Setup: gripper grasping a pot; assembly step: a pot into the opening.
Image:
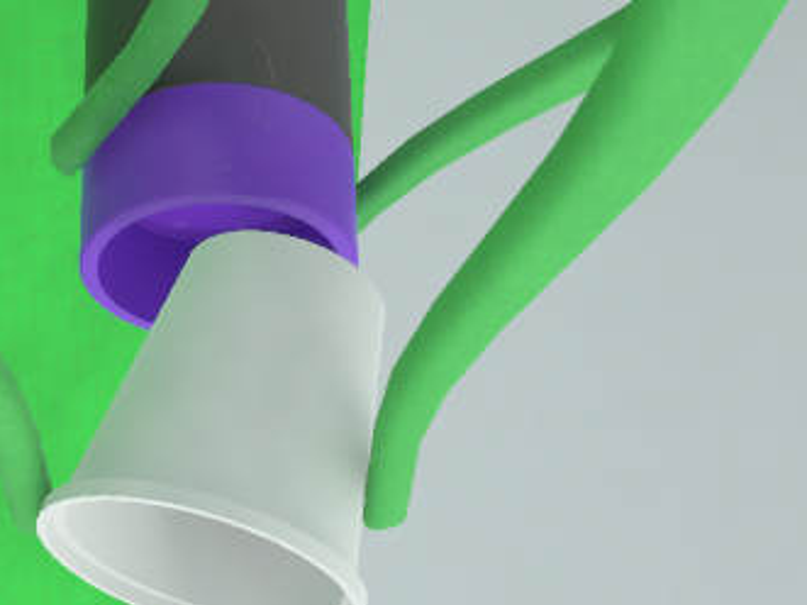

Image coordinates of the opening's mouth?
(219, 273)
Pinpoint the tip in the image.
(285, 293)
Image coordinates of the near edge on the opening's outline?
(215, 203)
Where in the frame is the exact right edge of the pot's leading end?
(384, 316)
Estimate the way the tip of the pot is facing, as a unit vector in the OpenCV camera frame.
[0.27, -0.90, 0.33]
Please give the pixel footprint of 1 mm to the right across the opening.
7.5
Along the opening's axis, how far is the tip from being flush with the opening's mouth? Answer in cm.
1.29 cm
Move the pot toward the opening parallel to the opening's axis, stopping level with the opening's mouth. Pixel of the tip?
(282, 201)
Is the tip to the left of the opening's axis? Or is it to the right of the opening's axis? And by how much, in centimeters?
0.83 cm right
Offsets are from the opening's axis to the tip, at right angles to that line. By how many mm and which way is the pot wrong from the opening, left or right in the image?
8.3 mm right
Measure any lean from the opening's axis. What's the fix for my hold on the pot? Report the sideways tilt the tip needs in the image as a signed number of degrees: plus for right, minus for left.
-16°
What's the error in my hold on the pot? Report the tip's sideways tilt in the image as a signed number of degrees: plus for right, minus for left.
16°
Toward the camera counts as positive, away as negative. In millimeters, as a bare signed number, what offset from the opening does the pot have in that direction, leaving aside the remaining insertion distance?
16.3
